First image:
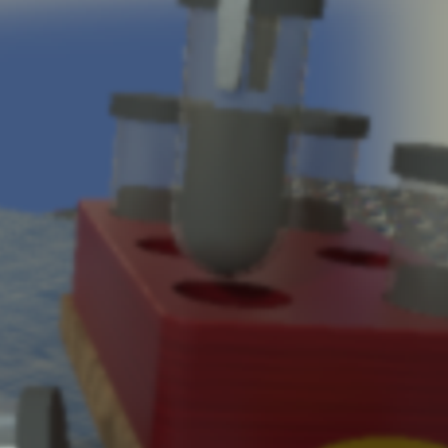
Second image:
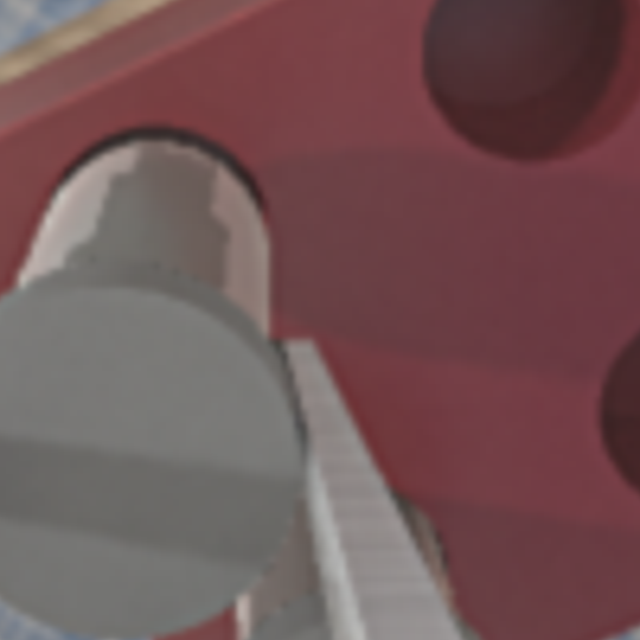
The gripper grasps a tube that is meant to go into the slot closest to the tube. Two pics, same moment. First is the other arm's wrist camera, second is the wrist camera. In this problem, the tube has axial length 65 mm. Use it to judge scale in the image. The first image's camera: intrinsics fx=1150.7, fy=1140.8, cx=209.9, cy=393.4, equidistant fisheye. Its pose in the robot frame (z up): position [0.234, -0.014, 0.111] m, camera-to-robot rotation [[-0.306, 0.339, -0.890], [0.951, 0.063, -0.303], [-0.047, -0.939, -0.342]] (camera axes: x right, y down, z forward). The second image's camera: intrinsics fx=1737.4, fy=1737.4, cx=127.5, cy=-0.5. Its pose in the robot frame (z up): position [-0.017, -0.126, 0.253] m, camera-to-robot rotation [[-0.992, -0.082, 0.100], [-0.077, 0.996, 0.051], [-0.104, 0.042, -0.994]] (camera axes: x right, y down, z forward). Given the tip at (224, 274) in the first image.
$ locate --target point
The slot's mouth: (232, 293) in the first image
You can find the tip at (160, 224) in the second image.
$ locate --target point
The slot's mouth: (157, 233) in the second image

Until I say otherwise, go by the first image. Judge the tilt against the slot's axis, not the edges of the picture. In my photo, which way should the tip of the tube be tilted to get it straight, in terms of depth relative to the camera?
Toward the camera
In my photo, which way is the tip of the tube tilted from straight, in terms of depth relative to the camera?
Away from the camera
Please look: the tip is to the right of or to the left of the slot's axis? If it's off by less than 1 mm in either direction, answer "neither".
left
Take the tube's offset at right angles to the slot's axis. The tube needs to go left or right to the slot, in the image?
Right
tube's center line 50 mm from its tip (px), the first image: (246, 51)
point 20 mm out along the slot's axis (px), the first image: (242, 205)
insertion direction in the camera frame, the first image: [-0.10, 0.95, 0.31]
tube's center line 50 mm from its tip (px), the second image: (127, 391)
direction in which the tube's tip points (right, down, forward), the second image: [0.08, -0.18, 0.98]
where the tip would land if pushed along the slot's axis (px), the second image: (160, 214)
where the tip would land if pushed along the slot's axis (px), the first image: (222, 291)
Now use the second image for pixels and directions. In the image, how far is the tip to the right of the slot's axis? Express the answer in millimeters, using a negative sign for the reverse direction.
0.3
